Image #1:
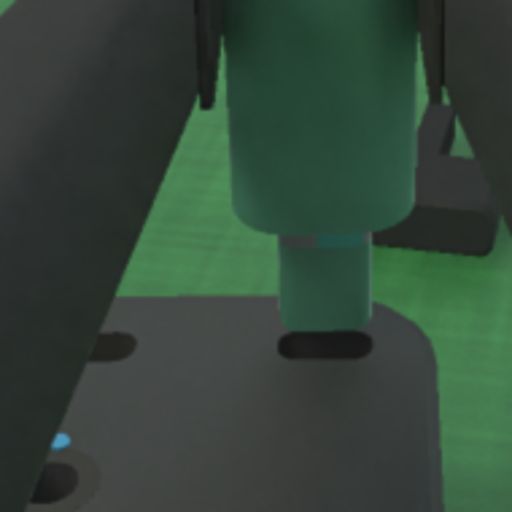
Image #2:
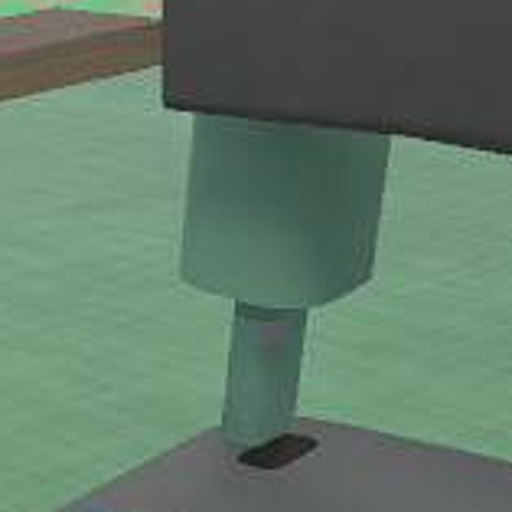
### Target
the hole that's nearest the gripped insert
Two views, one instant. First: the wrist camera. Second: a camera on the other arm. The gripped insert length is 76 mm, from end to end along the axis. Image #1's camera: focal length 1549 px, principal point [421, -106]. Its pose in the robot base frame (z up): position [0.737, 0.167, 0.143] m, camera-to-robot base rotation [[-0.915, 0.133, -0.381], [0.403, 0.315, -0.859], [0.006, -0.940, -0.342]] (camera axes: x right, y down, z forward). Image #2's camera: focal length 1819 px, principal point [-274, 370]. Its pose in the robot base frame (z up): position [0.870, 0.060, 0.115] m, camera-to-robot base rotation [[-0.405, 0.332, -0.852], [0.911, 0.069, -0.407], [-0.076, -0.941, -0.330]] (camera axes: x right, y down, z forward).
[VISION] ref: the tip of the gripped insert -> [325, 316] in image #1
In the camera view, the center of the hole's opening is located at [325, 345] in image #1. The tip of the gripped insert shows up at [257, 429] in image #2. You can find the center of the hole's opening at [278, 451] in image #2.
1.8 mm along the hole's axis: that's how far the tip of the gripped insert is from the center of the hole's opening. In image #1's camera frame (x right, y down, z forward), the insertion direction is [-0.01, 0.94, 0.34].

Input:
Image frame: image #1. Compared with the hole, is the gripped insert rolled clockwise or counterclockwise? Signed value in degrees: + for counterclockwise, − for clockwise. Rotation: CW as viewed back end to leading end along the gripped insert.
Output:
3
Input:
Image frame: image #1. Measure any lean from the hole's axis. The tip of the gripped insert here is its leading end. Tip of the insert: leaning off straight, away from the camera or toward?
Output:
Away
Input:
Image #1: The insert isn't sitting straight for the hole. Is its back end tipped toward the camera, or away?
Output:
Toward
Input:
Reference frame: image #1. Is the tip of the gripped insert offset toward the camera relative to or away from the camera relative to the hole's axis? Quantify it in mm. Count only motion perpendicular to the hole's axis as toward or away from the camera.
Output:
away, 2 mm
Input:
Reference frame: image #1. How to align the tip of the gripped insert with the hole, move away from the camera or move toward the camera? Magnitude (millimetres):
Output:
toward, 2 mm
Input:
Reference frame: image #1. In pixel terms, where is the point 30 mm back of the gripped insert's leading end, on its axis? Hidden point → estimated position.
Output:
[321, 79]
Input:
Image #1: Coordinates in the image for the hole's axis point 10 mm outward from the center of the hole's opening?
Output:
[323, 264]
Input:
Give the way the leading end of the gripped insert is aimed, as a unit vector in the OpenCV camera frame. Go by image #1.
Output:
[-0.01, 0.90, 0.43]
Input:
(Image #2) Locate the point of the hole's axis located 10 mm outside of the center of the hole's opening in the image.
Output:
[280, 358]
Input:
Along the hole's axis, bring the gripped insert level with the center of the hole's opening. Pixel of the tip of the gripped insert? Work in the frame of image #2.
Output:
[257, 445]
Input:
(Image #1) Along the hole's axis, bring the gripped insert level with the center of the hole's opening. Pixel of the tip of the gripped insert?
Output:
[326, 331]
